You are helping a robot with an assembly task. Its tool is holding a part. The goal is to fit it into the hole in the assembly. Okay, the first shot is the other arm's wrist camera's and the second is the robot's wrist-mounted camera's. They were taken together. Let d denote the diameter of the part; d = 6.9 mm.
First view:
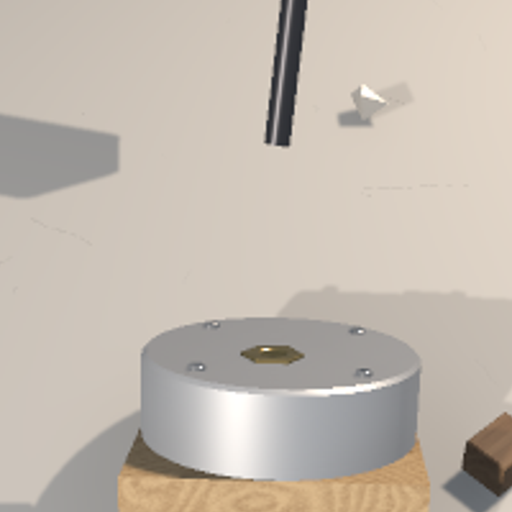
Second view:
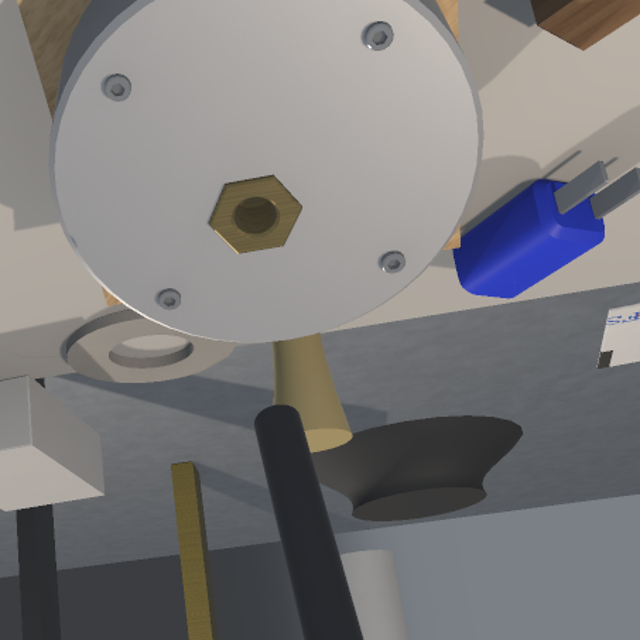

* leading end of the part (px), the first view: [277, 144]
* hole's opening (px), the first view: [272, 352]
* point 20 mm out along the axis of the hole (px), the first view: [275, 282]
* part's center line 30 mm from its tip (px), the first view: [290, 30]
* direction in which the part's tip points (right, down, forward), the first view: [-0.14, 0.95, 0.26]
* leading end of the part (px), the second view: [277, 421]
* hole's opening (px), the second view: [255, 217]
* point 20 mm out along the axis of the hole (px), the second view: [263, 279]
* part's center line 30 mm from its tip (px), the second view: [319, 584]
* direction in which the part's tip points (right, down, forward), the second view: [-0.08, -0.66, 0.74]
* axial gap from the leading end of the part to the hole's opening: 57.7 mm
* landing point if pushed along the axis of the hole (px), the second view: [251, 211]
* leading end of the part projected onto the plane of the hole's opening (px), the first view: [270, 350]
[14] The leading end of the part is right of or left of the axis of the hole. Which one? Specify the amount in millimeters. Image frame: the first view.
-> left, 0.6 mm
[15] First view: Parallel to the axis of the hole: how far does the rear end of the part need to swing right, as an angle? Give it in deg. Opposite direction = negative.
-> -5.1
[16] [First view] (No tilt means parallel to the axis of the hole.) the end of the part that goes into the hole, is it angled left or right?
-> left
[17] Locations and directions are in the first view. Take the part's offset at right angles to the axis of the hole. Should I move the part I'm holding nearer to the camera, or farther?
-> I should move it nearer.
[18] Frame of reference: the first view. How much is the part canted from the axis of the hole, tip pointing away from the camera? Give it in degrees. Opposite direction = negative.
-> 0.8
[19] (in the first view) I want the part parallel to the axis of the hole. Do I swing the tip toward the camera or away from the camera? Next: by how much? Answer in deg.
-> toward, 0.8°
